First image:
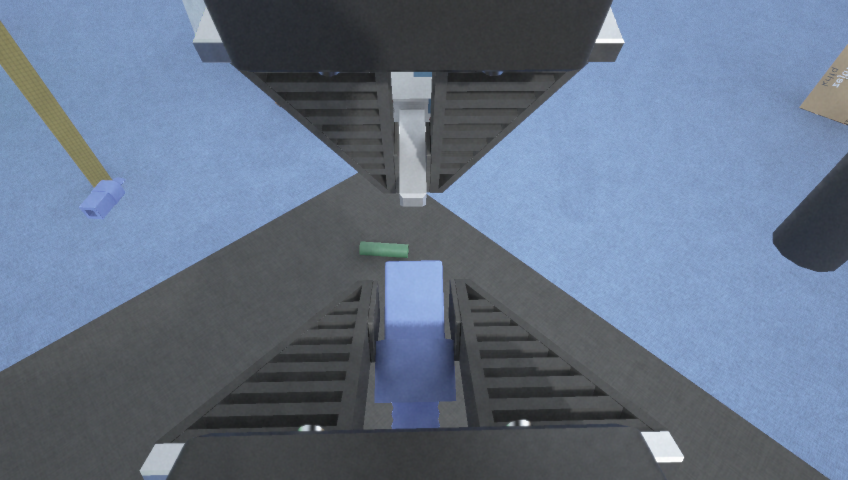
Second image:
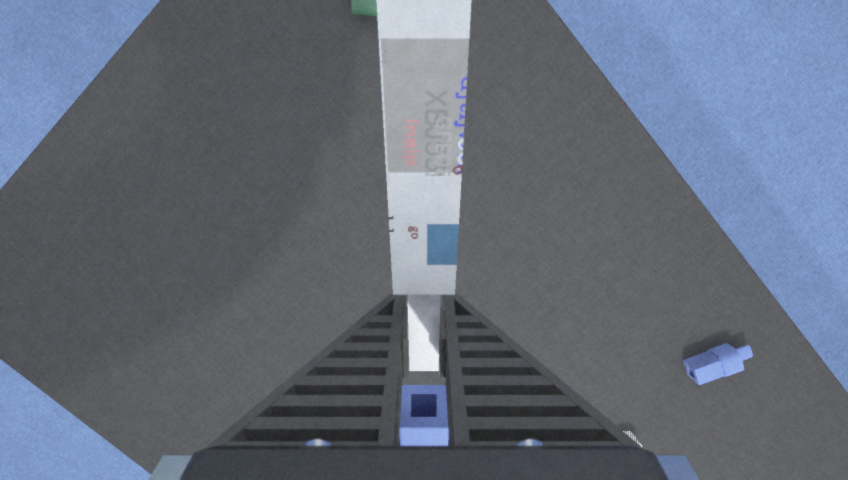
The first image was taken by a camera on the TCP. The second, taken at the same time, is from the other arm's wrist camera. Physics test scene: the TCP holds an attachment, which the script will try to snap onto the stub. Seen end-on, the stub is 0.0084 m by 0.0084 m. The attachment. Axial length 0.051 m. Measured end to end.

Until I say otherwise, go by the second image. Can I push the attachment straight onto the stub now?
Yes. It's lined up and straight, so guide it straight on.
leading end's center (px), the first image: (413, 268)
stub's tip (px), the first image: (413, 202)
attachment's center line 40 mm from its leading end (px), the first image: (415, 412)
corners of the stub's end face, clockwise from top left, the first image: (402, 198), (423, 197), (422, 206), (403, 206)
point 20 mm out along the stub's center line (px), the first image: (413, 262)
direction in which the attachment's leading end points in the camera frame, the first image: [-0.02, -0.94, 0.35]
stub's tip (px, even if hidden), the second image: (423, 362)
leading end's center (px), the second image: (423, 405)
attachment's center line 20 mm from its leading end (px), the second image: (423, 438)
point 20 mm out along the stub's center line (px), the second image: (423, 401)
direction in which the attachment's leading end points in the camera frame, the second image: [0.00, -0.82, -0.57]
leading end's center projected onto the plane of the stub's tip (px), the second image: (423, 361)
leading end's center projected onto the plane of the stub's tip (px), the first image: (413, 202)
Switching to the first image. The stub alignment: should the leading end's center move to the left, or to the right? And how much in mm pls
0.0 mm
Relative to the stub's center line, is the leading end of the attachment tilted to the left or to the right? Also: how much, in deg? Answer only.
0°
